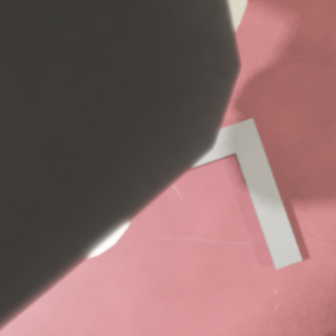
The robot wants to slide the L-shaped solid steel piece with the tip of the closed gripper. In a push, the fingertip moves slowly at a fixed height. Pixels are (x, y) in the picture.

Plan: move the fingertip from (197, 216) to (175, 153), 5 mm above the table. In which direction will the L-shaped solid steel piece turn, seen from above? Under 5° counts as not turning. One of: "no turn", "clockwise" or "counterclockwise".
clockwise
